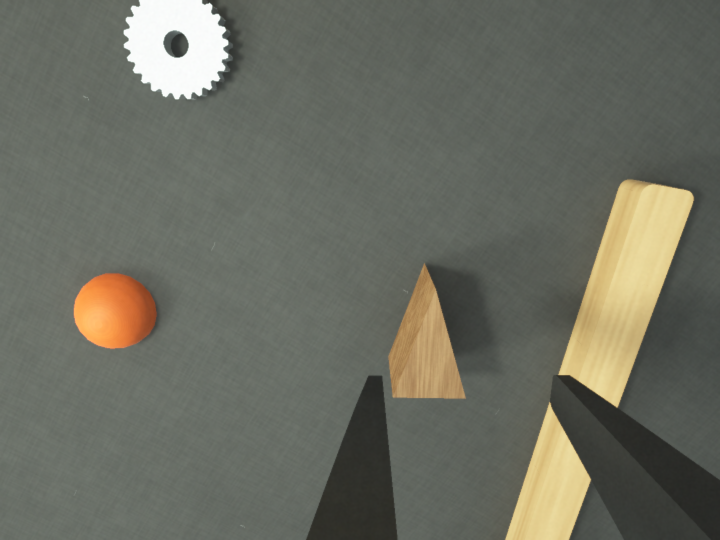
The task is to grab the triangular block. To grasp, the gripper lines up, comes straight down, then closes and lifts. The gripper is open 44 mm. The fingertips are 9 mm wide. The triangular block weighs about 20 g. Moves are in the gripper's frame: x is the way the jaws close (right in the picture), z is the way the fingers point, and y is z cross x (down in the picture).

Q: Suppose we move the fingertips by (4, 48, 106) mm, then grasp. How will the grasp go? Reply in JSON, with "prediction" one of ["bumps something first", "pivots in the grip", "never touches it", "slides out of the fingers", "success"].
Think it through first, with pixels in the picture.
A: Open fingertips: (382, 362) and (471, 362)
Their height above the table: 16 mm
Way in: clear.
The fingers overlap it by 24 mm from their tips.
Width at the pads: 32 mm
Once gripped, the pads press on it head-on.
Weight: about 20 g
Center of mass: (425, 343), 12 mm horizontally from the middle of where it's gripped
The pads can hold that.
Answer: {"prediction": "success"}

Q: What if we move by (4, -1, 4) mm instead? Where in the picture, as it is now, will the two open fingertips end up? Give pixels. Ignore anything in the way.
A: (395, 378) and (560, 377)

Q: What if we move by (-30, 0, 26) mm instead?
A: (281, 346) and (423, 346)

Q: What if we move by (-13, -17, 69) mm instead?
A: (340, 256) and (455, 255)

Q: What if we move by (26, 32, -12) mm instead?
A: (484, 522) and (656, 522)
